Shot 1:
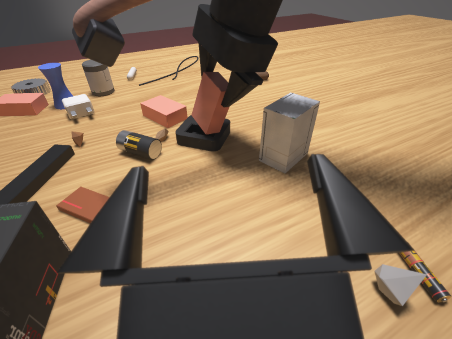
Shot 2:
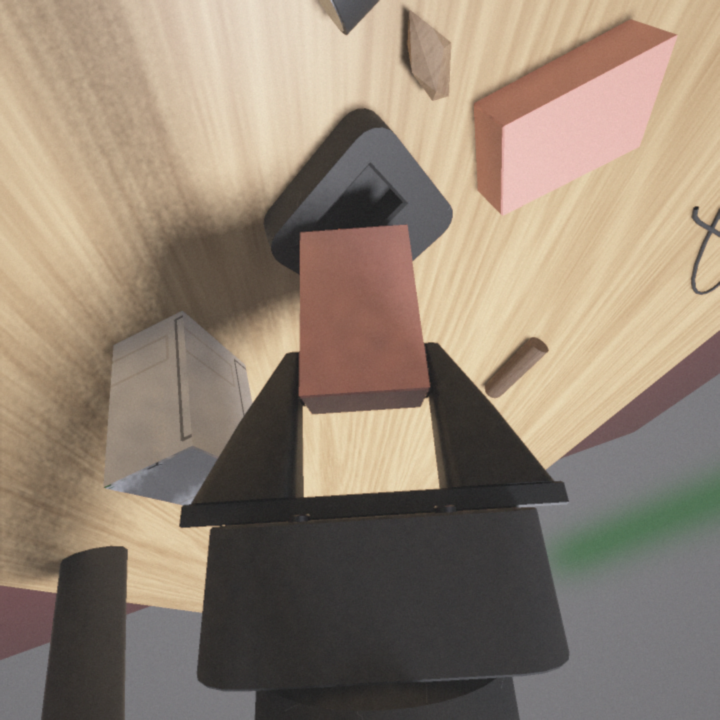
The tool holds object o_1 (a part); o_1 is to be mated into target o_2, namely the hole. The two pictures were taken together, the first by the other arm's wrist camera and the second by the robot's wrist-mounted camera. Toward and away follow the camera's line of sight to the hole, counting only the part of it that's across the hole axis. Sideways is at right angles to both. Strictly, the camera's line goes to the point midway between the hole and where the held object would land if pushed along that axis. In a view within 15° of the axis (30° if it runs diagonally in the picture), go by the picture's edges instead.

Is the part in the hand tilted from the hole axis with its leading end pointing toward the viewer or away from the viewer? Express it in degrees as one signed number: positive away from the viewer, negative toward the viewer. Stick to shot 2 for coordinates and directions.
-7
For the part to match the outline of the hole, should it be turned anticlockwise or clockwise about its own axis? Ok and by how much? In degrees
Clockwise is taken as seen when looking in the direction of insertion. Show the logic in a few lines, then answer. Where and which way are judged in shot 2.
Across its leading end, its midline runs from [306, 250] to [403, 243]
Matched to the hole, that would run from [320, 267] to [395, 223]
So it's rolled about 37° clockwise
Answer: 37° anticlockwise
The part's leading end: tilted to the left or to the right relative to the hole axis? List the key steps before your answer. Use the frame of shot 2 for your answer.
Leading end at [355, 247]
50 mm back along its center line: [363, 366]
If it were straight, that would be at [405, 342]
The difference has a component of 50.3 px to the left
At about 3.08 px/mm, that's 50.3 / 3.08 = 16.3 mm
Its rear end leans asin(16.3 / 50) = 19° that way, so its leading end points to the right
Answer: Right
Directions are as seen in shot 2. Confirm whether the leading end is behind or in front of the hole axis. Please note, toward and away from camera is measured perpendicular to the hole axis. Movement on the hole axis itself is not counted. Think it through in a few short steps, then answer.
Shot 2: leading end at [355, 247], hole at [350, 225]
Shot 1: leading end at [205, 123], hole at [202, 129]
Let g be the gap along the axis, d the offset away from shot 2's camera, and s the offset to the right in shot 2
s ≈ -2.3 mm
In shot 2 it looks 7.6 mm out along the axis: 0.61 g + 0.79 d + 0.01 s = 7.6
In shot 1 it looks 7.0 mm out along the axis: 0.86 g + 0.37 d + 0.34 s = 7.0
Solving: g = 7.3 mm, d = 4.0 mm
Answer: Behind
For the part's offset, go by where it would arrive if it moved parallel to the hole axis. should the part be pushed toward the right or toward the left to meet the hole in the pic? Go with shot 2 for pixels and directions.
toward the right
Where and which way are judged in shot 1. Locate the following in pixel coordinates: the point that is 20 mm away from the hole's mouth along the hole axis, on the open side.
[201, 115]
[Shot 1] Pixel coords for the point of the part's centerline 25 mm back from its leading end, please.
[210, 108]
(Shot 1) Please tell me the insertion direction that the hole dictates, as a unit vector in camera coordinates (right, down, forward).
[0.01, 0.77, 0.63]
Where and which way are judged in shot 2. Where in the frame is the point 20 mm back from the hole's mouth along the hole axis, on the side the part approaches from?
[367, 257]
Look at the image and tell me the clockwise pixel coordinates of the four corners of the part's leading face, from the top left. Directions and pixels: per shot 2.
[302, 232], [405, 224], [402, 260], [311, 266]
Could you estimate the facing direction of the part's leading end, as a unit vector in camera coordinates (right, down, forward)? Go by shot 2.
[-0.06, -0.92, 0.39]
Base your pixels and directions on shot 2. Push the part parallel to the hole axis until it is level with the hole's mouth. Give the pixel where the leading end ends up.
[349, 236]
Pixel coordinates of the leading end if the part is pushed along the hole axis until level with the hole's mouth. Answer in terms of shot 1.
[205, 128]
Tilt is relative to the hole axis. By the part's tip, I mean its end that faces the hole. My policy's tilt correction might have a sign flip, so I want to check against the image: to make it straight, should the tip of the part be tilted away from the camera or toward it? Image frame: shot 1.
The tip should be tilted toward the camera.
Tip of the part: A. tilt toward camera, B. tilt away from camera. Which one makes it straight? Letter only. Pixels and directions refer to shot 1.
A
